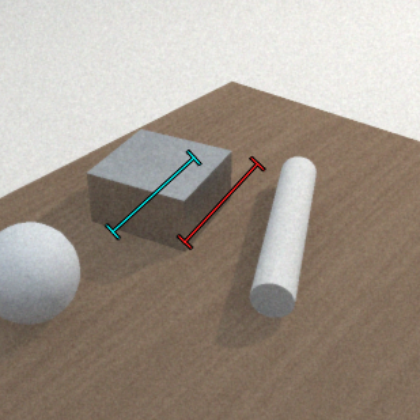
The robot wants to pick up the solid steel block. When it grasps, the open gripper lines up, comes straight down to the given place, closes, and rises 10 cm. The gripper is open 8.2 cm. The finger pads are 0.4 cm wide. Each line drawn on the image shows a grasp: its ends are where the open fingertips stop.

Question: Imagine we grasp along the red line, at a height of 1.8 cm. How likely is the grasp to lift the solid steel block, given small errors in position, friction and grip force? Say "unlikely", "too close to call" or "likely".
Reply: unlikely
